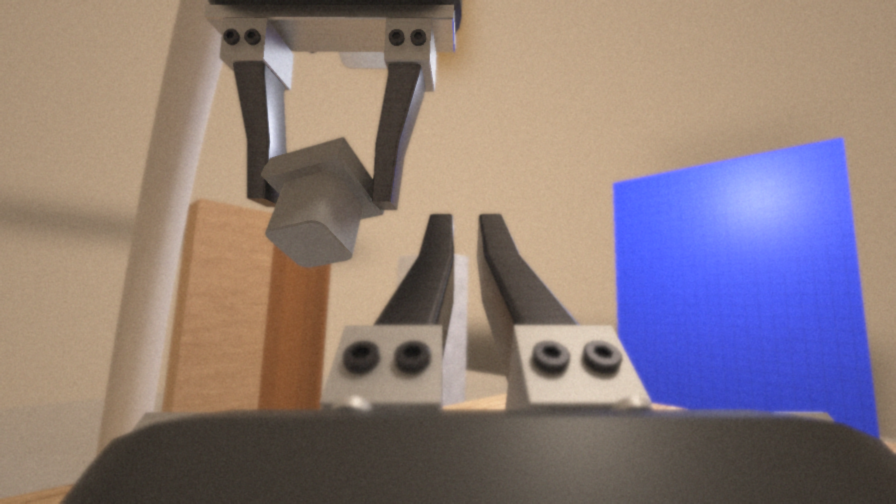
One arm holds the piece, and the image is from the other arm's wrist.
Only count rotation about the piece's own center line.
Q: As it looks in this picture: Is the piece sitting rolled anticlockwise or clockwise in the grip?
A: Anticlockwise
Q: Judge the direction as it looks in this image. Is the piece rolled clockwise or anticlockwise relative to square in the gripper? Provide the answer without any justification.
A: Anticlockwise
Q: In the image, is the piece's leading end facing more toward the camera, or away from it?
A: Toward
